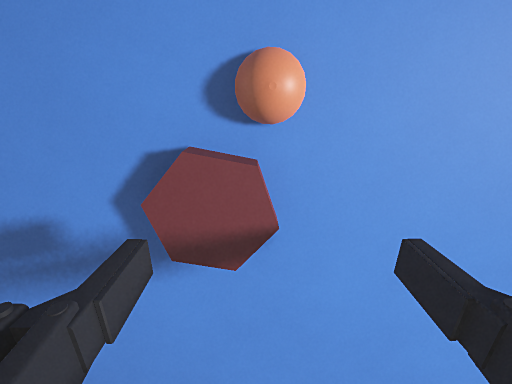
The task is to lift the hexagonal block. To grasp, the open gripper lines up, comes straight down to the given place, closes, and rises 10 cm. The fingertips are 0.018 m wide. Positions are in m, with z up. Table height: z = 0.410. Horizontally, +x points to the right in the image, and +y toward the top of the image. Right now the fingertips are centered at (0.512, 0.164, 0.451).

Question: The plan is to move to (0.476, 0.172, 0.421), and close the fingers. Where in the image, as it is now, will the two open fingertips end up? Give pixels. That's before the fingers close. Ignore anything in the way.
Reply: (104, 210) and (304, 210)

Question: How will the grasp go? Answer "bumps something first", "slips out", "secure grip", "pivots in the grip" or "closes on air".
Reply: secure grip
